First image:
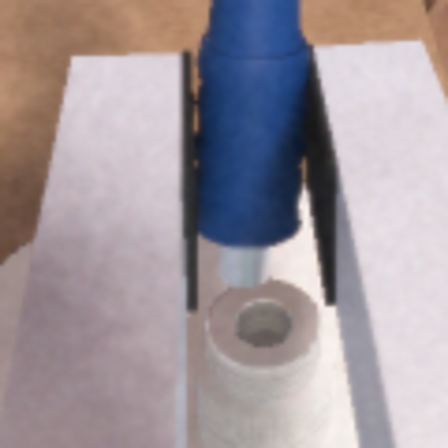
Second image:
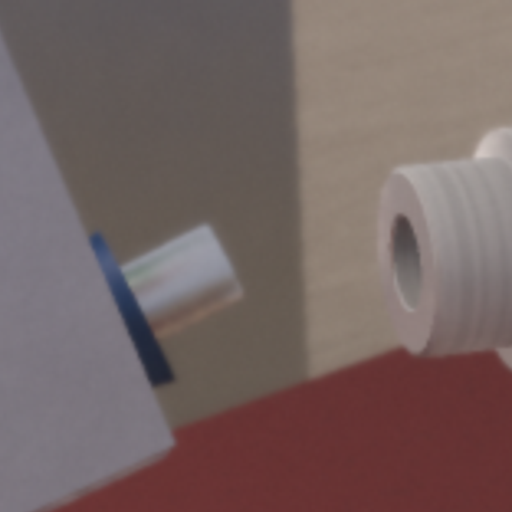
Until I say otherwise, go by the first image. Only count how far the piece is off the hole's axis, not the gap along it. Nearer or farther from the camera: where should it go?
farther

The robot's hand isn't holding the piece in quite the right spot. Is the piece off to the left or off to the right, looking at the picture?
It's off to the left.

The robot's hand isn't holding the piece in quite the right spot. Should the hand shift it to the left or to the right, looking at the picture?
It should shift it to the right.

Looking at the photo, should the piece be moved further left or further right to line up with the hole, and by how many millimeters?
Further right, 2.2 mm

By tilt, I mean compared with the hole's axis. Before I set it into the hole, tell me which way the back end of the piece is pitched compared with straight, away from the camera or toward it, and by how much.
Away from the camera by 23.2°

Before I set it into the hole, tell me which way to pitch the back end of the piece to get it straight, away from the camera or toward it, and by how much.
Toward the camera by 23.2°

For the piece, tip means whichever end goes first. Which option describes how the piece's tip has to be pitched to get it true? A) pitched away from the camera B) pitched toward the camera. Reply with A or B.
A

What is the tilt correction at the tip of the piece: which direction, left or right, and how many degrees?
Right, 3.6°
